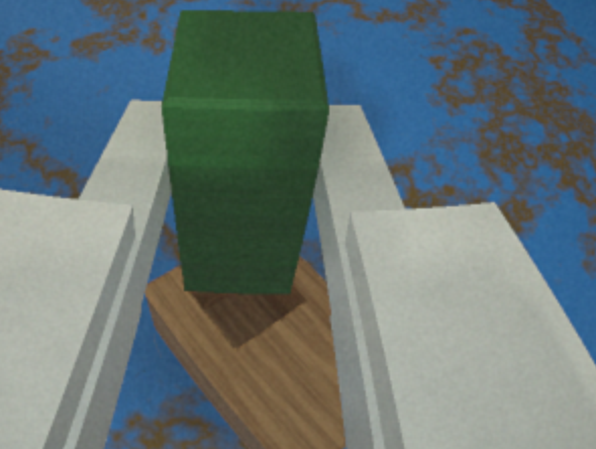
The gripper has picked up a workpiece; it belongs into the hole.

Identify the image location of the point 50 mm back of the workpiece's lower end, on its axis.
x=244, y=134

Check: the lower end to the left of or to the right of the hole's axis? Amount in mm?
Left, 2.9 mm

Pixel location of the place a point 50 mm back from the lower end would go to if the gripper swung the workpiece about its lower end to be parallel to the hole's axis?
x=244, y=134

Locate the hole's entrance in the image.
x=246, y=293

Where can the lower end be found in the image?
x=239, y=251

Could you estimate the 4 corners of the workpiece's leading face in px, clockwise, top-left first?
x=198, y=213, x=284, y=216, x=285, y=292, x=189, y=289

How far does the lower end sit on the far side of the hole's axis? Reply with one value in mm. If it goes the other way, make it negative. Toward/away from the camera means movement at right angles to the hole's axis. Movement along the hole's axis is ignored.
-3.4

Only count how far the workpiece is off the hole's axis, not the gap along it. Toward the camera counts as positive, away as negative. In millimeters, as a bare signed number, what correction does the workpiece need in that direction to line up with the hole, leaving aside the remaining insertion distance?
-3.4
